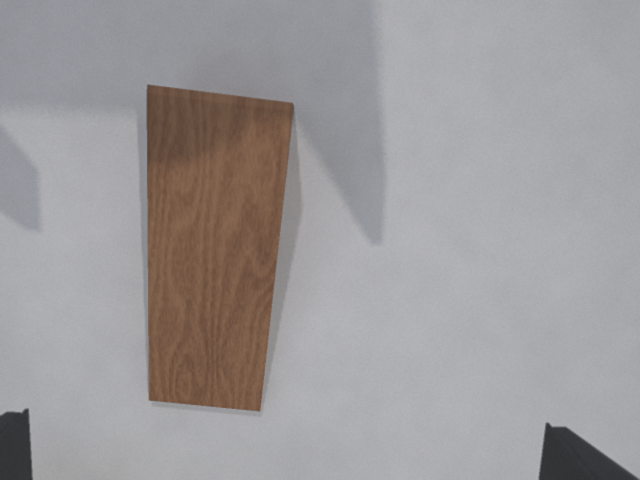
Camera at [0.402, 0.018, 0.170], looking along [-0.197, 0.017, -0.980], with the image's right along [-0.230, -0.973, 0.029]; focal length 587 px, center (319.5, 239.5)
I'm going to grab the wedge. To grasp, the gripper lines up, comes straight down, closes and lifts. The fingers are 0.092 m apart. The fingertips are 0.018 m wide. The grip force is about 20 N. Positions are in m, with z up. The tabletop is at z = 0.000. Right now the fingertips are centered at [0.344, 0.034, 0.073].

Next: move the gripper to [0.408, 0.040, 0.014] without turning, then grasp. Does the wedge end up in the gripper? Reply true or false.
true

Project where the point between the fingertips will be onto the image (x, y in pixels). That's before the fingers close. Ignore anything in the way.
[214, 120]

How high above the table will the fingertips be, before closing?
0.014 m

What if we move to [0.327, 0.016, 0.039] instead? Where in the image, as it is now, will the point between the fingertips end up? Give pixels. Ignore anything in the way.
[381, 427]

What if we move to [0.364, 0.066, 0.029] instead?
[150, 321]

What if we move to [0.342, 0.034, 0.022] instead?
[295, 359]
